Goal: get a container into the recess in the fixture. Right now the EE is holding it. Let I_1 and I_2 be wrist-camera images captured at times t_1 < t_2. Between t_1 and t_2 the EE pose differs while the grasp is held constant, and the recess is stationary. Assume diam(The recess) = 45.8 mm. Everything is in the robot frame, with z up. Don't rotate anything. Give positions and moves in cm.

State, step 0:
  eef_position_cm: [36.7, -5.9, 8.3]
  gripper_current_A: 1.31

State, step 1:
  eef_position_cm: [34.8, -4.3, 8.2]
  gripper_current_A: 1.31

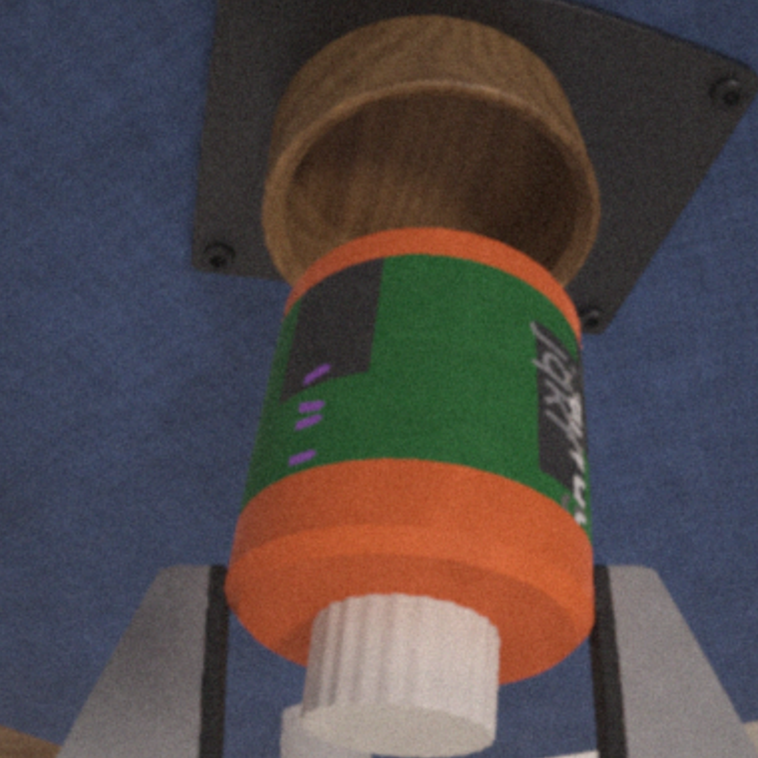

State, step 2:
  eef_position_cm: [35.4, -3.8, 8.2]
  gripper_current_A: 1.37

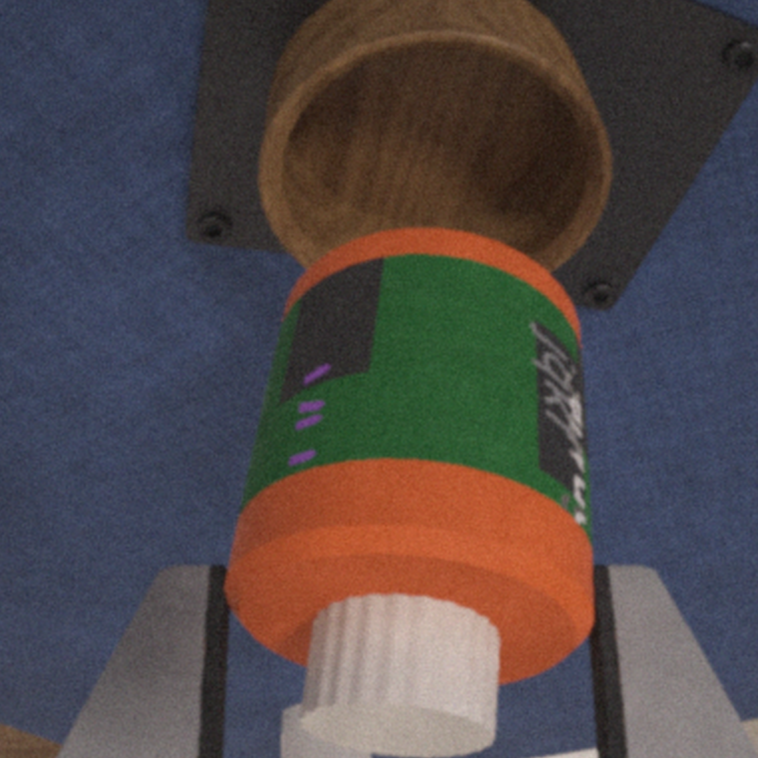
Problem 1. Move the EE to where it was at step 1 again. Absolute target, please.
[34.8, -4.3, 8.2]
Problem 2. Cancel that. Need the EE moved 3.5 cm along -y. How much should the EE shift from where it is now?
[0.0, -3.5, 0.0]
